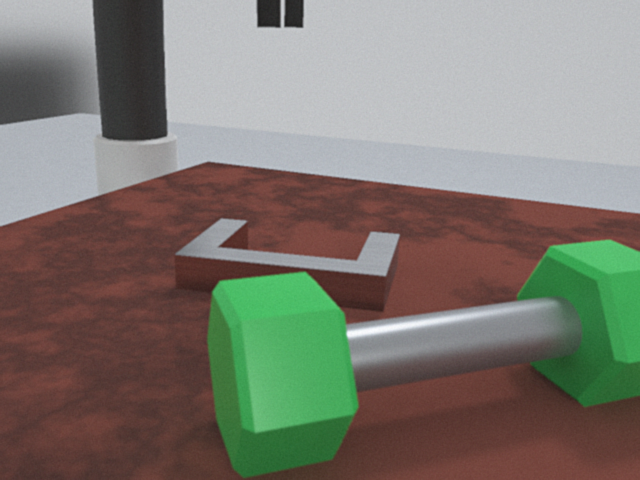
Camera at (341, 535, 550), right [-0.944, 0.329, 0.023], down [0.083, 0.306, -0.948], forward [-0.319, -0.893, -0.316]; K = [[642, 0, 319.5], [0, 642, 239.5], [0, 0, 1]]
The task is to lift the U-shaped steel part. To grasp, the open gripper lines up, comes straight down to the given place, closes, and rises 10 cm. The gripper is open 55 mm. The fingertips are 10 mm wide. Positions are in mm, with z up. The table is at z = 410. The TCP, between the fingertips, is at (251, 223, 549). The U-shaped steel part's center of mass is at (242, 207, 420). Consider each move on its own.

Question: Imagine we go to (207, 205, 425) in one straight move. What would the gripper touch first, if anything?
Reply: The U-shaped steel part

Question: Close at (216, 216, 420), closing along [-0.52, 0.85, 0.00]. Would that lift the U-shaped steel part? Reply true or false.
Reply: false

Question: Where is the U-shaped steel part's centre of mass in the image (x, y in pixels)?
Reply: (289, 265)

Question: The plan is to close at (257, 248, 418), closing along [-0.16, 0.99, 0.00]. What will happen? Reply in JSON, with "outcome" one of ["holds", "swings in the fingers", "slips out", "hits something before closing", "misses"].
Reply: {"outcome": "hits something before closing"}

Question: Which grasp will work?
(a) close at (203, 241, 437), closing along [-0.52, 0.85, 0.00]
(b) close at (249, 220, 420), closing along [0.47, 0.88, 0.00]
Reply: (b)

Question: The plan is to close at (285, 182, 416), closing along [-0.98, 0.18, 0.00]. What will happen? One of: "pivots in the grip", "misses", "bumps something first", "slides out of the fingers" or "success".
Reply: pivots in the grip

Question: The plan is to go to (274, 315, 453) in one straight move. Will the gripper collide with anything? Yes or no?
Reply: Yes

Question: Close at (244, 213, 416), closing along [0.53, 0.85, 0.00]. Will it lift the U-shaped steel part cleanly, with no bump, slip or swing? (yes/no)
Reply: yes

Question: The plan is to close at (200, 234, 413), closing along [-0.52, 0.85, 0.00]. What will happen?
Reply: It swings in the fingers, since they grip too far from its center of mass.
